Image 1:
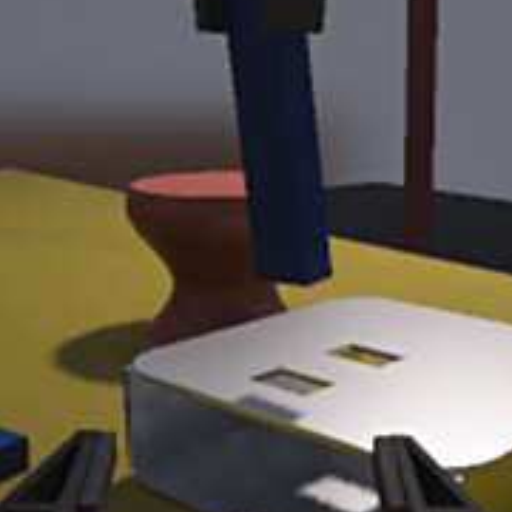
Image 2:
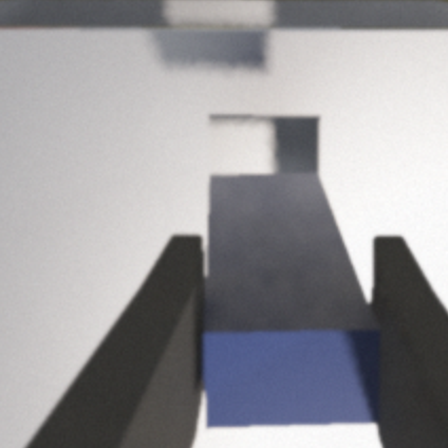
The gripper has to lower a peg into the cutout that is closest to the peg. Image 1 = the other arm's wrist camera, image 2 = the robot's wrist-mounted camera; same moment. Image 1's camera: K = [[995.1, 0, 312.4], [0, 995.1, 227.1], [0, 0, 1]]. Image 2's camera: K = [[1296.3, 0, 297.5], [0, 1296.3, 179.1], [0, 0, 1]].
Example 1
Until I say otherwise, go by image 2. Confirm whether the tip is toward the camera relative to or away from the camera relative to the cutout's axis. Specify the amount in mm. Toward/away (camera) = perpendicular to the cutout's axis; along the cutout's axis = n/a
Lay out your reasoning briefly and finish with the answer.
Image 2: tip at (264, 204), cutout at (264, 148)
Image 1: tip at (294, 278), cutout at (291, 381)
Let g be the gap along the axis, d the offset away from image 2's camera, and s the offset to the right in image 2
s ≈ 0.8 mm
In image 2 it looks 9.8 mm out along the axis: 0.27 g + 0.96 d - 0.01 s = 9.8
In image 1 it looks 28.5 mm out along the axis: 0.95 g + 0.22 d + 0.24 s = 28.5
Solving: g = 29.3 mm, d = 2.0 mm
So: away, 2.0 mm

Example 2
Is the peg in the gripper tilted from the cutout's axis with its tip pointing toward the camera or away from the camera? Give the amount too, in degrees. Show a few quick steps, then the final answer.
Tip at (264, 204)
50 mm back along its center line: (277, 283)
If it were straight, that would be at (255, 316)
The difference has a component of 33.6 px toward the camera
At about 6.67 px/mm, that's 33.6 / 6.67 = 5.0 mm
Its rear end leans asin(5.0 / 50) = 6° that way, so its tip points away from the camera
So: away, 6°

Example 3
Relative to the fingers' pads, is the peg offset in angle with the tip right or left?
left

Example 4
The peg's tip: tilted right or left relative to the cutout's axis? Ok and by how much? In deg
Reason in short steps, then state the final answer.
Tip at (264, 204)
50 mm back along its center line: (277, 283)
If it were straight, that would be at (255, 316)
The difference has a component of 18.6 px right
At about 7.19 px/mm, that's 18.6 / 7.19 = 2.6 mm
Its rear end leans asin(2.6 / 50) = 3° that way, so its tip points left
So: left, 3°
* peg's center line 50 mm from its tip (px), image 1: (274, 101)
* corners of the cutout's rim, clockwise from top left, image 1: (247, 378), (280, 367), (336, 383), (303, 396)
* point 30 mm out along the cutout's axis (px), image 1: (291, 278)
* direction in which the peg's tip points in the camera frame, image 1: [0.10, 0.97, 0.21]
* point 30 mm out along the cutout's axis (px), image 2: (260, 195)
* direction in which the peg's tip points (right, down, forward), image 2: [-0.06, -0.20, 0.98]
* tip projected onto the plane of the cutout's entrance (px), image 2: (268, 157)
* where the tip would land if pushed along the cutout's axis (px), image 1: (294, 379)

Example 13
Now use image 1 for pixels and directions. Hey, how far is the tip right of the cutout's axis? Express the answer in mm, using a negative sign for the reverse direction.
0.8

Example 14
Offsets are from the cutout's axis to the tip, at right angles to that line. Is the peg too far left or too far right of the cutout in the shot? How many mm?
Right, 0.8 mm
